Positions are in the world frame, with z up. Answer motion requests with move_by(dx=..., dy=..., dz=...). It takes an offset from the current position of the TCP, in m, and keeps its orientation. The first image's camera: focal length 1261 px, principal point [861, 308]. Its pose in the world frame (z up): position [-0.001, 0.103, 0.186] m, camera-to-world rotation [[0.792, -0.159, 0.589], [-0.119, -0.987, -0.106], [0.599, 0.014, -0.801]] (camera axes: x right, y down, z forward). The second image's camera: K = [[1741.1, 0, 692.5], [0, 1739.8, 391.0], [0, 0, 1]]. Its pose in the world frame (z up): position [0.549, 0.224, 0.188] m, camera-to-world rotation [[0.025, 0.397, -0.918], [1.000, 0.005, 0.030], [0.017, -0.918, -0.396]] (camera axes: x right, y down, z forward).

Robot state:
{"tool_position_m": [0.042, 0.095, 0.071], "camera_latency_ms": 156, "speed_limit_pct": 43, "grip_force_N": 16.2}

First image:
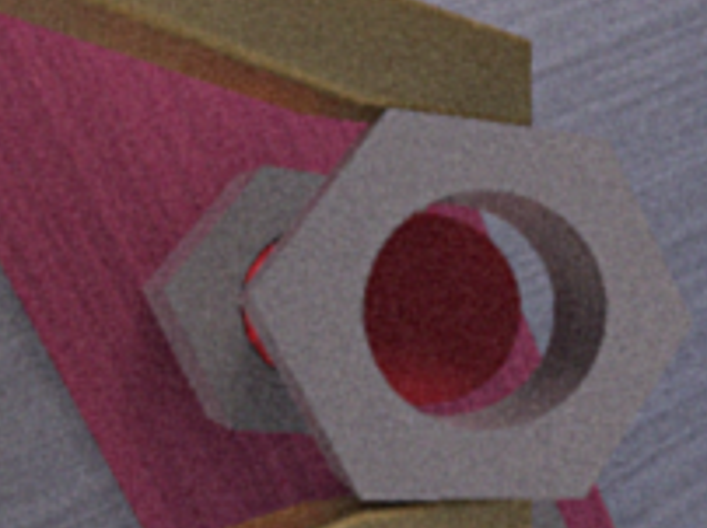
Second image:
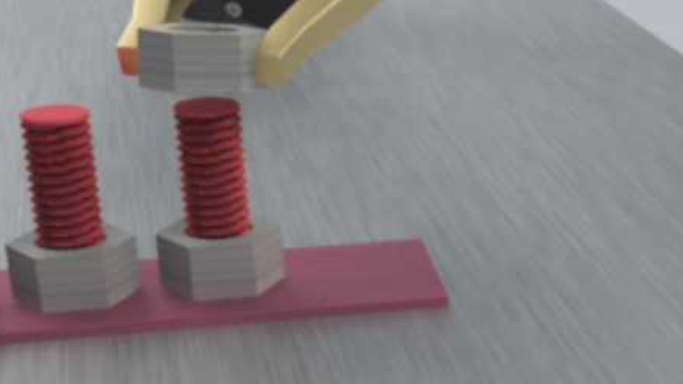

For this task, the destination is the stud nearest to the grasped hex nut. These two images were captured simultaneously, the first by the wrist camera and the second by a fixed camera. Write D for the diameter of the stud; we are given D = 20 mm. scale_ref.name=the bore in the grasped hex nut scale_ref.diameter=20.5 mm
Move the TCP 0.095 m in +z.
move_by(dx=0.000, dy=0.000, dz=0.095)
